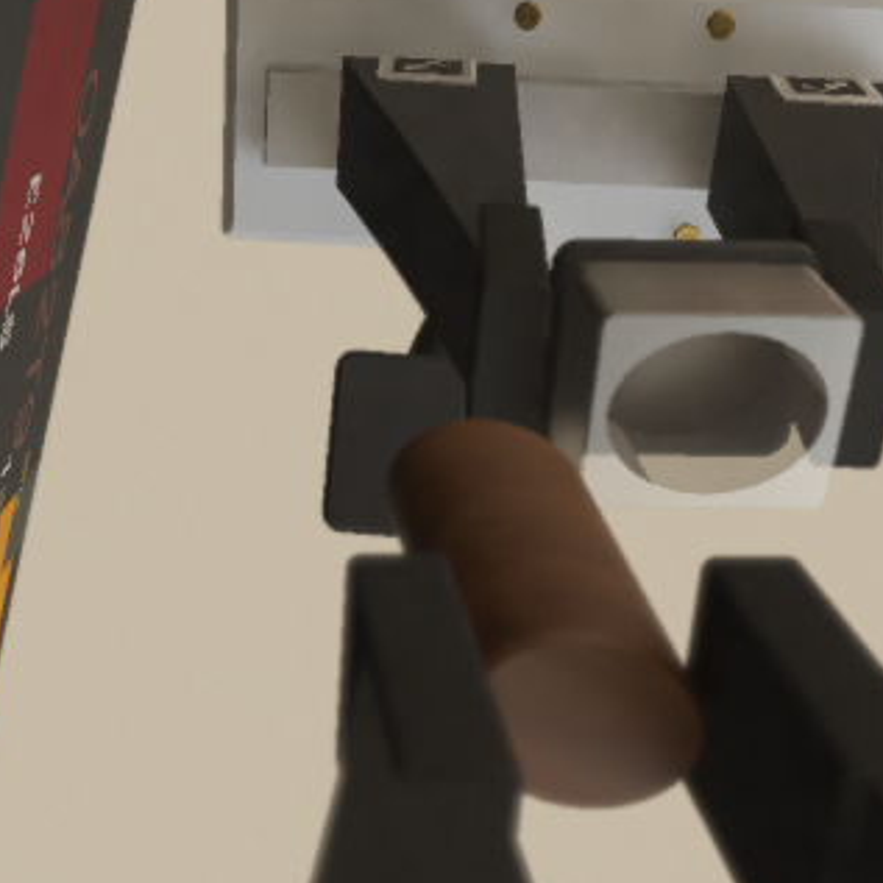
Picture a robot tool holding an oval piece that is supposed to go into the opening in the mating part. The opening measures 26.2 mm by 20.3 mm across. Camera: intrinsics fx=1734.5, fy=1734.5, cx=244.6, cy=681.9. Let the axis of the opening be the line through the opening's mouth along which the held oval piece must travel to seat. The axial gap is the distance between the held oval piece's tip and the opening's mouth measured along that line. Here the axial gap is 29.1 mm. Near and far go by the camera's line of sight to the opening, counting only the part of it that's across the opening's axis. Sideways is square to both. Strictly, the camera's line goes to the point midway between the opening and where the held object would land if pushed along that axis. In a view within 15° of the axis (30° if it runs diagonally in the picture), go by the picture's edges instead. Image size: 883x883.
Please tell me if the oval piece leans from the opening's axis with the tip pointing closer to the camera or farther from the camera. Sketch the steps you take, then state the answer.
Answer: Tip at [488, 499]
30 mm back along its center line: [561, 666]
If it were straight, that would be at [541, 648]
The difference has a component of 25.3 px farther from the camera
At about 9.8 px/mm, that's 25.3 / 9.8 = 2.6 mm
Its tail end leans asin(2.6 / 30) = 5° that way, so its tip points closer to the camera
Final answer: closer

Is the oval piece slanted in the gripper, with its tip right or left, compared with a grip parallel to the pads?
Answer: left

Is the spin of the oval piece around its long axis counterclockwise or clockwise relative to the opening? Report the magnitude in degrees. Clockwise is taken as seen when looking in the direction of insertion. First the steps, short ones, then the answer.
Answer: Across its tip, its midline runs from [444, 557] to [533, 439]
Matched to the opening, that would run from [479, 565] to [496, 430]
So it's rolled about 30° clockwise
Final answer: clockwise, 30°

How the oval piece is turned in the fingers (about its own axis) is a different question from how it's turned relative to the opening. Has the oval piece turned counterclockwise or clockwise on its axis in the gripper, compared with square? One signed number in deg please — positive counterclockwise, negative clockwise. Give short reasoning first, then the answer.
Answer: Across its tip, its midline runs from [444, 557] to [533, 439]
Square in the fingers, that would run from [480, 565] to [496, 430]
So it's rolled about 30° clockwise
Final answer: -30

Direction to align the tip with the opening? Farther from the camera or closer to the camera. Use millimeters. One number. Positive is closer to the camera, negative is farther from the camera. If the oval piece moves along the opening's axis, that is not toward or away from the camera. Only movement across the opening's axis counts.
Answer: -19.1

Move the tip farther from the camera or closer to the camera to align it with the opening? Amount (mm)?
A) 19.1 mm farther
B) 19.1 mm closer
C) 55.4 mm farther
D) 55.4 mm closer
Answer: A
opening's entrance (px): [717, 415]
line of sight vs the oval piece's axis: 32°
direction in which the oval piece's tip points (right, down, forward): [-0.10, -0.57, 0.82]
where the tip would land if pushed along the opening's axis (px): [449, 391]
